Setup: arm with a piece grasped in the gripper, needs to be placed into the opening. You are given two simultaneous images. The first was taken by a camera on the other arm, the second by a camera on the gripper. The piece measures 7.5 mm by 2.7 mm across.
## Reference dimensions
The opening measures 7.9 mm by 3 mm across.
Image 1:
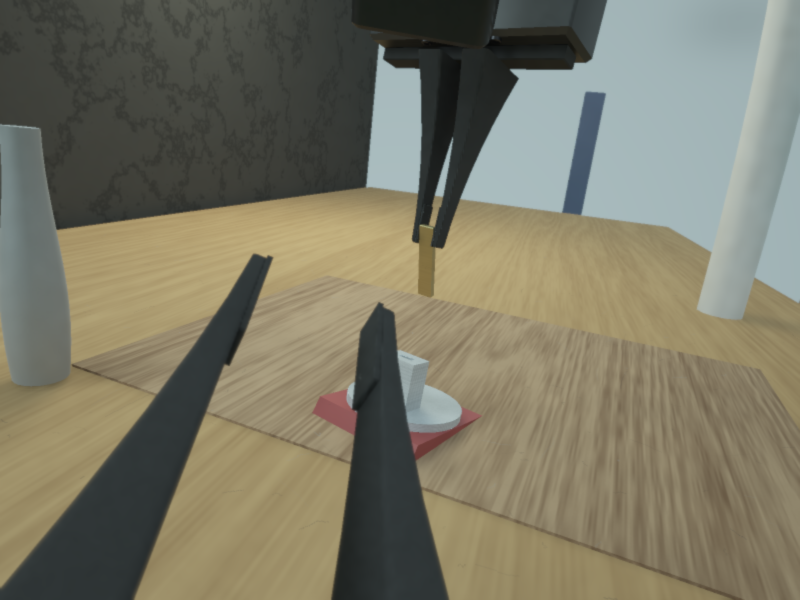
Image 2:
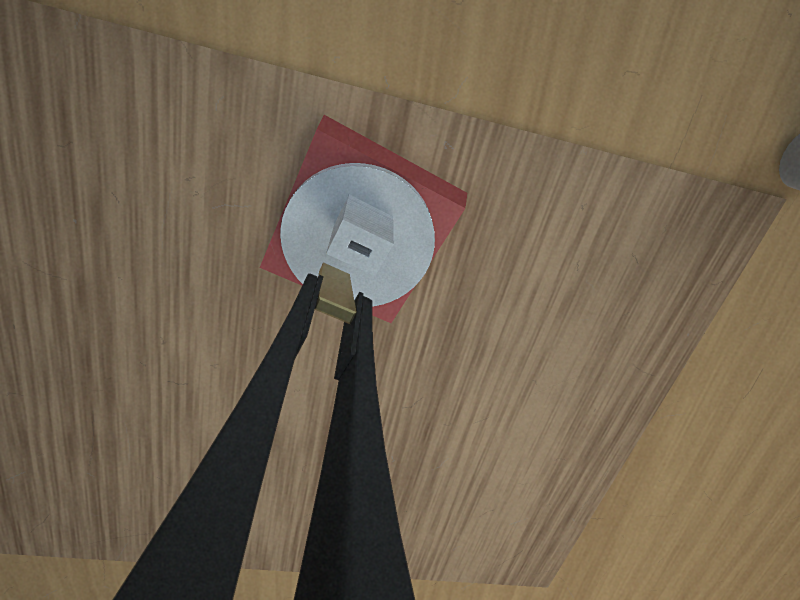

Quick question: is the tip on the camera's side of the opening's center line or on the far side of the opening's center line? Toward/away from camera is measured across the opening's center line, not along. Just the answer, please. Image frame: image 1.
Camera's side

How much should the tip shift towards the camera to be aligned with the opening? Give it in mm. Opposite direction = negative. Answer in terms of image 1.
-11

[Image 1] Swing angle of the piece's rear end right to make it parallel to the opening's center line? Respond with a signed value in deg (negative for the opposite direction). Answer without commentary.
+9

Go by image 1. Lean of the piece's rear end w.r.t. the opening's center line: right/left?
Left

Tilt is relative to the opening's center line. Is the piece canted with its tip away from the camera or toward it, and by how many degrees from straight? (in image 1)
Tip away from the camera, 16°

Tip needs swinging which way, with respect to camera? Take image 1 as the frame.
Toward the camera.
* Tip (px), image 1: (425, 295)
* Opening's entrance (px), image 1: (406, 357)
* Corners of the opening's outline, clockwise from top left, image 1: (398, 355), (402, 354), (414, 359), (411, 360)
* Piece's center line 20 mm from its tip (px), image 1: (427, 256)
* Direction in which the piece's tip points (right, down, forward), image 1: [-0.01, 0.90, 0.44]
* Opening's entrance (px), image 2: (359, 249)
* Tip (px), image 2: (334, 272)
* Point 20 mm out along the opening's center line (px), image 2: (356, 277)
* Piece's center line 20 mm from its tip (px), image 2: (334, 291)
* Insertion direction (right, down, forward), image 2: [-0.02, -0.54, 0.84]
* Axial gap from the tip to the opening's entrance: 35 mm
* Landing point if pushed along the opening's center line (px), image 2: (345, 220)
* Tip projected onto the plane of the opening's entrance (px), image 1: (412, 364)
